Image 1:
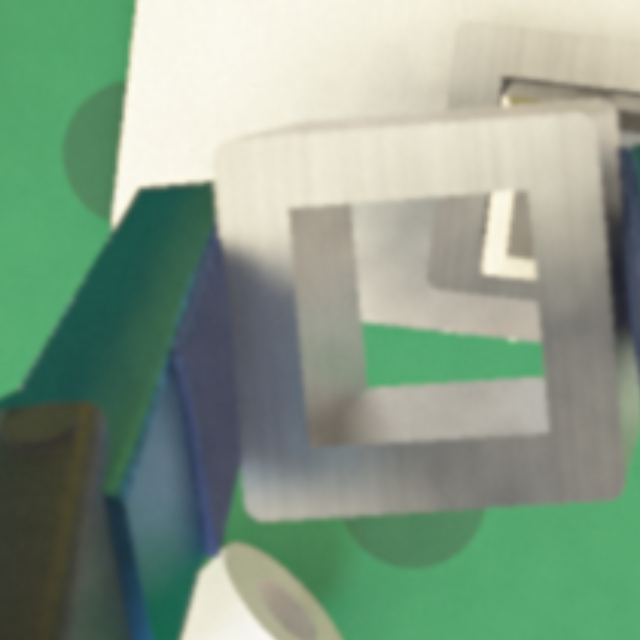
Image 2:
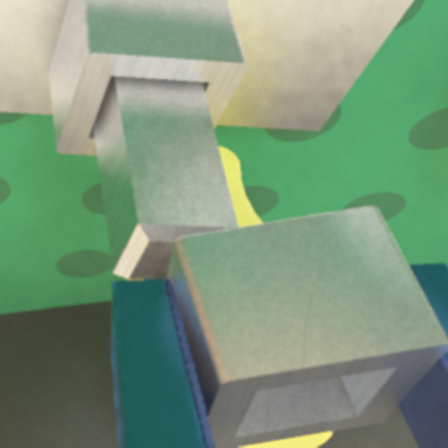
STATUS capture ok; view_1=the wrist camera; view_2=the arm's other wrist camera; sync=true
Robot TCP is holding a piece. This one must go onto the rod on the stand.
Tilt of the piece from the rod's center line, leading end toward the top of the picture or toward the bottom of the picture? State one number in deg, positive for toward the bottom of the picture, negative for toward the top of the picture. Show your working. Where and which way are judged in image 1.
Leading end at (461, 277)
20 mm back along its center line: (421, 316)
If it were straight, that would be at (449, 312)
The difference has a component of 4.6 px toward the bottom of the picture
At about 12.65 px/mm, that's 4.6 / 12.65 = 0.4 mm
Its back end leans asin(0.4 / 20) = 1° that way, so its leading end points toward the top of the picture
Answer: -1
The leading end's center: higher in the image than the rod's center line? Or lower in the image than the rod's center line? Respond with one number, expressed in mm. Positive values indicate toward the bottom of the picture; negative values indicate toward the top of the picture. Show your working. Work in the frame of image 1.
Leading end at (461, 277), rod at (582, 196)
Gap along the axis ≈ 5.5 mm
Pushed straight on, it lands at (464, 269)
Its miss has a component of 72.0 px toward the bottom of the picture
Scale that way ≈ 10.71 px/mm
Offset = 72.0 / 10.71 = 6.7 mm
Answer: 6.7
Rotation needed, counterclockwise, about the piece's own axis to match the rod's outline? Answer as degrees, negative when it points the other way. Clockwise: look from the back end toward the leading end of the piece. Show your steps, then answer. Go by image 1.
Across its leading end, its midline runs from (447, 109) to (476, 443)
Matched to the rod, that would run from (481, 110) to (442, 442)
So it's rolled about 12° counterclockwise
Answer: -12
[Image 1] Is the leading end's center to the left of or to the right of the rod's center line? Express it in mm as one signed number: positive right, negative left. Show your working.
Leading end at (461, 277), rod at (582, 196)
Gap along the axis ≈ 5.5 mm
Pushed straight on, it lands at (464, 269)
Its miss has a component of 117.8 px left
Scale that way ≈ 10.75 px/mm
Offset = 117.8 / 10.75 = 11.0 mm
Answer: -11.0
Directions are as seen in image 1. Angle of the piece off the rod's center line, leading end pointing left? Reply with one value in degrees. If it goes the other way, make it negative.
-6
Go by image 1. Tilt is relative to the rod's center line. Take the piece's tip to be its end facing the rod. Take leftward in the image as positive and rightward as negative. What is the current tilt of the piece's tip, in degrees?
-6°
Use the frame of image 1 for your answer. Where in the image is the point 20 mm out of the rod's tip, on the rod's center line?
(587, 219)
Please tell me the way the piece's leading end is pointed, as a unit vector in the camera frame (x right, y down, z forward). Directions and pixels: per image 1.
[0.09, -0.05, 0.99]
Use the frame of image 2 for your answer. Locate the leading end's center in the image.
(258, 270)
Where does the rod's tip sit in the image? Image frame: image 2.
(175, 261)
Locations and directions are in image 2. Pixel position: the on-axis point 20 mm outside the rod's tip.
(197, 378)
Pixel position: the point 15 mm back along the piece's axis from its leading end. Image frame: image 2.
(294, 361)
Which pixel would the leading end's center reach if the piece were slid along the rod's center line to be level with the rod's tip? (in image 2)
(250, 240)
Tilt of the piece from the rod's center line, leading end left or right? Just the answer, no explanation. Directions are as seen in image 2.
Left
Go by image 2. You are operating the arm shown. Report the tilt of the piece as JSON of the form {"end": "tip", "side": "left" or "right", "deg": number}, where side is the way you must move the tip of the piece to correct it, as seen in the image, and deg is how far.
{"end": "tip", "side": "right", "deg": 6}
